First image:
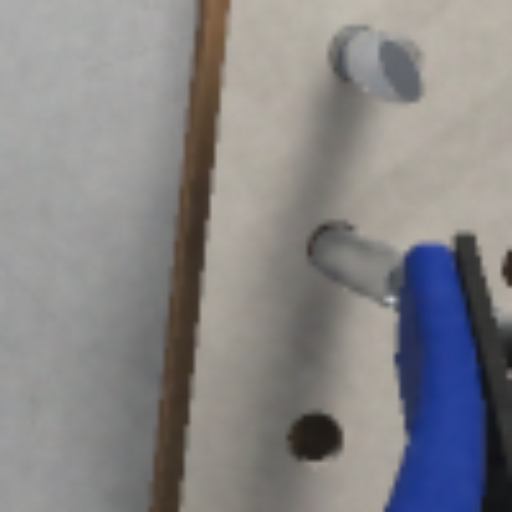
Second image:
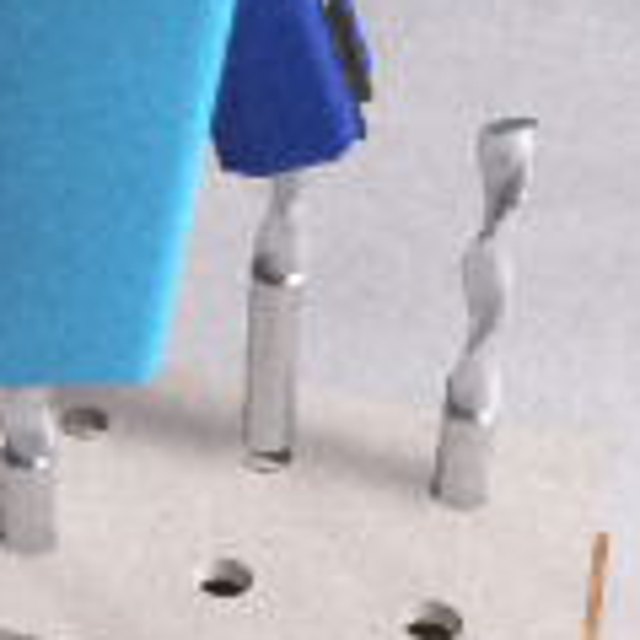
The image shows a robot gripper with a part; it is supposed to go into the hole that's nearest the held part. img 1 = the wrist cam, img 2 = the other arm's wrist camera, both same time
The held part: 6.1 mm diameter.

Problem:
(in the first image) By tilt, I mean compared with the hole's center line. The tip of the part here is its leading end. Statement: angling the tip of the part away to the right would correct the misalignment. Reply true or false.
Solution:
true
